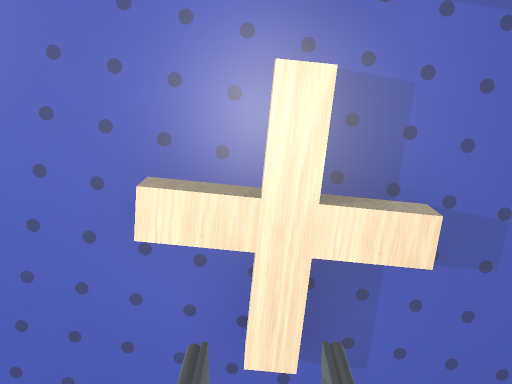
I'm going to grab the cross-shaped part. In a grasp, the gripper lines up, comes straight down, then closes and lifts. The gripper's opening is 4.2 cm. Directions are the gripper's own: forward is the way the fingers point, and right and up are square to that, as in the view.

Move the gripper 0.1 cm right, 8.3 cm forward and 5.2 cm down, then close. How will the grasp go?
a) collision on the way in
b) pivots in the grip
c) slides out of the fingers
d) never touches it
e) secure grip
e
